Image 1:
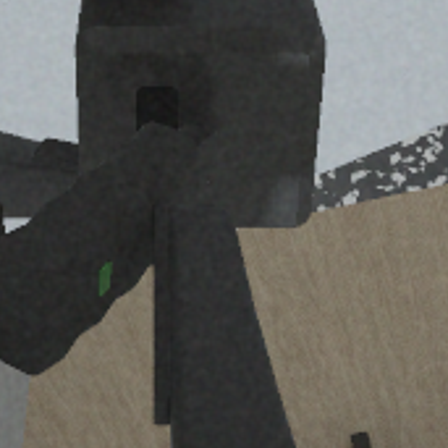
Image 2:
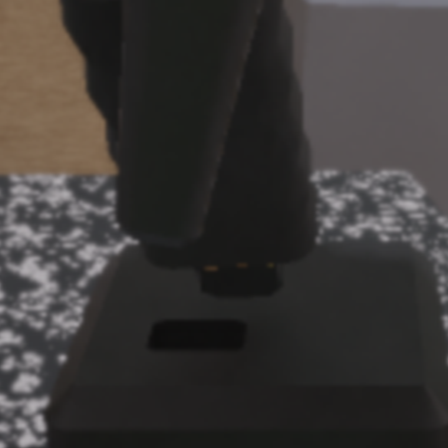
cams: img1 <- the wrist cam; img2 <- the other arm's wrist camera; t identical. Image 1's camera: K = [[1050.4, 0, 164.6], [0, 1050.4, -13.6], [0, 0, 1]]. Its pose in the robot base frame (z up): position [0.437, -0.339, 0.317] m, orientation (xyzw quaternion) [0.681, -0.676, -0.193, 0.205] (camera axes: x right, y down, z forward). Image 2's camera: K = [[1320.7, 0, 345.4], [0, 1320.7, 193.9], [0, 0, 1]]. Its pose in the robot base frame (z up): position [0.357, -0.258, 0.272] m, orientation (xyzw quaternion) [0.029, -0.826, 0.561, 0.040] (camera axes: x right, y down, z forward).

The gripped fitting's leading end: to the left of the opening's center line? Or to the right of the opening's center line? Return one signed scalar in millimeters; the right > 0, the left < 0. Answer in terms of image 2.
3.6
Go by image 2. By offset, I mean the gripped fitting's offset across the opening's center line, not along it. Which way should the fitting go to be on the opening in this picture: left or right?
left
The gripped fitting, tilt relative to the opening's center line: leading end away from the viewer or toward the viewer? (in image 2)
away
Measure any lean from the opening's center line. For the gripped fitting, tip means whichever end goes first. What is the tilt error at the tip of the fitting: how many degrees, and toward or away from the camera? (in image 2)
31.7° away from the camera
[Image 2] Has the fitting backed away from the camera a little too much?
Yes
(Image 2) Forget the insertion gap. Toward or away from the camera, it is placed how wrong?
Too far away from the camera
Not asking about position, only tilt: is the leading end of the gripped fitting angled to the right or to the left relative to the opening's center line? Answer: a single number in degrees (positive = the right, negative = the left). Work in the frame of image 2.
7.1
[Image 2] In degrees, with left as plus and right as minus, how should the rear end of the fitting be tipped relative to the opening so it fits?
-7.1°
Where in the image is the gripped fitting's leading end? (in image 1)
x=204, y=144
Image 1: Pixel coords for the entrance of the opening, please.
x=157, y=112
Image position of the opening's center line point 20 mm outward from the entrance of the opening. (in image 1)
x=158, y=233
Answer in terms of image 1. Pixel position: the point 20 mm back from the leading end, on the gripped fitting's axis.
x=100, y=237
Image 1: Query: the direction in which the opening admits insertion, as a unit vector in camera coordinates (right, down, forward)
[-0.01, -0.45, 0.89]
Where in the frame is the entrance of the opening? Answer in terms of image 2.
x=197, y=335
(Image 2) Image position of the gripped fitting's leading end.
x=245, y=282
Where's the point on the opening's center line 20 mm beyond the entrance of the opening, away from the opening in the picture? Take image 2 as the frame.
x=183, y=60
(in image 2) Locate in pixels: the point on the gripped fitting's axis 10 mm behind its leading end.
x=226, y=203
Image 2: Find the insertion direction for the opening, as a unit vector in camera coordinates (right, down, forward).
[0.00, 0.93, 0.37]
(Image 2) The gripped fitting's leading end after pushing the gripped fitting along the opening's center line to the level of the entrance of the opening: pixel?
x=246, y=301
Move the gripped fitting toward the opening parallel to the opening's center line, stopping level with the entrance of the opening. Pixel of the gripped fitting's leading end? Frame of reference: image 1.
x=204, y=136
